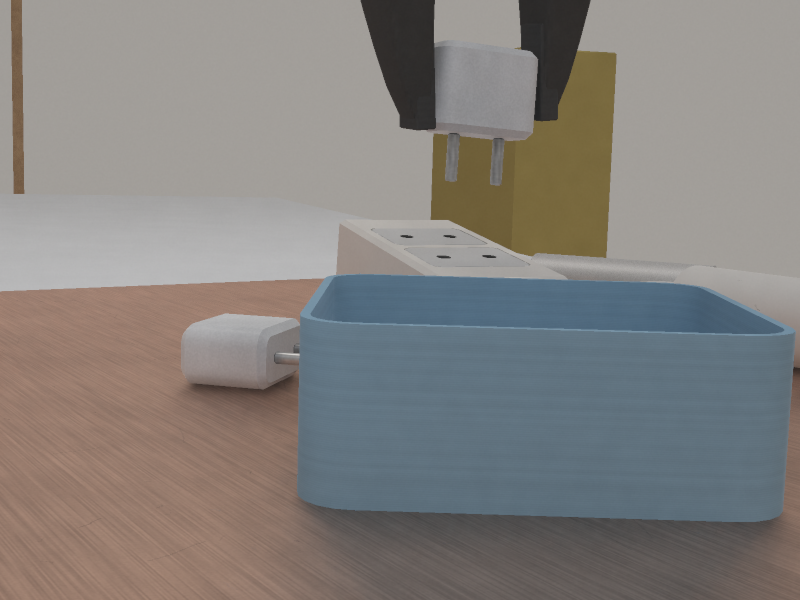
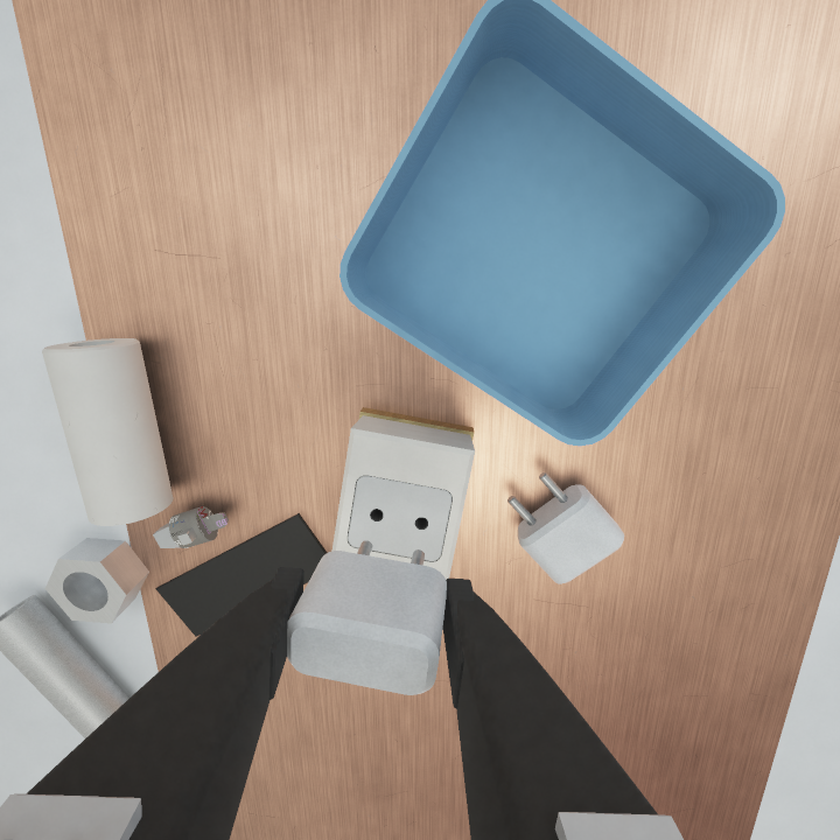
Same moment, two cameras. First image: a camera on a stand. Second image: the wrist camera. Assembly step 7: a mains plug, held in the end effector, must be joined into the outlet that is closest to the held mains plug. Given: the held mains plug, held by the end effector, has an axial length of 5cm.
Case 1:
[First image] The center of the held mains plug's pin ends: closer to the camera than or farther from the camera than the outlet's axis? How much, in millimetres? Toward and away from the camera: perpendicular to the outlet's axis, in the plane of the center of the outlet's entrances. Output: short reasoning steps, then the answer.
The first image: tip at (473, 183), outlet at (466, 256)
The second image: tip at (392, 549), outlet at (399, 519)
Let g be the gap along the axis, d the offset away from the first image's camera, and s the offset to the right in the first image
s ≈ -0.1 mm
In the first image it looks 27.4 mm out along the axis: 0.98 g + 0.21 d = 27.4
In the second image it looks 10.8 mm out along the axis: 0.38 g + 0.84 d - 0.38 s = 10.8
Solving: g = 27.9 mm, d = 0.2 mm
Final answer: 0.2 mm farther
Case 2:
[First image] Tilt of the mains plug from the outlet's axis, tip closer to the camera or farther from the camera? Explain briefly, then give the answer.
If it were straight, the mains plug would be seen about 82° from end-on
It's seen about 92° from end-on
Its tail end leans 92 - 82 = 10° farther from the camera, so its tip points closer to the camera
Final answer: closer
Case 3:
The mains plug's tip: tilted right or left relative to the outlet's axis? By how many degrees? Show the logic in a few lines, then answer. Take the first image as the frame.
Tip at (473, 183)
30 mm back along its center line: (479, 101)
If it were straight, that would be at (480, 101)
The difference has a component of 1.9 px left
At about 2.73 px/mm, that's 1.9 / 2.73 = 0.7 mm
Its tail end leans asin(0.7 / 30) = 1° that way, so its tip points right
Final answer: 1° right
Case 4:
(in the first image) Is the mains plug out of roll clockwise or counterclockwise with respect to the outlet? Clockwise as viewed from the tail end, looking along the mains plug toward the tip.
counterclockwise
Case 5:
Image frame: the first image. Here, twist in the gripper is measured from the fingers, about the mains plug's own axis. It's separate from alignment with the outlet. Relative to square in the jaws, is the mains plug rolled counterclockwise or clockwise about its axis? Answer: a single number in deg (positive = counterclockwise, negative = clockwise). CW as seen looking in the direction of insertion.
-1
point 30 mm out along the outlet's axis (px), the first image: (474, 177)
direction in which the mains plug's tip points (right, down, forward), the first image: [-0.07, 1.00, 0.06]
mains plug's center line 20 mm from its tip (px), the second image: (381, 586)
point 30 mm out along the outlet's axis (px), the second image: (392, 551)
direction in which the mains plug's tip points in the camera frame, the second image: [0.13, -0.33, 0.93]
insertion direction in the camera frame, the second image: [0.04, -0.17, 0.98]
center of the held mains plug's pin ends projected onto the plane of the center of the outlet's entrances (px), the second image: (399, 519)
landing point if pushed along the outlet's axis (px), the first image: (466, 256)
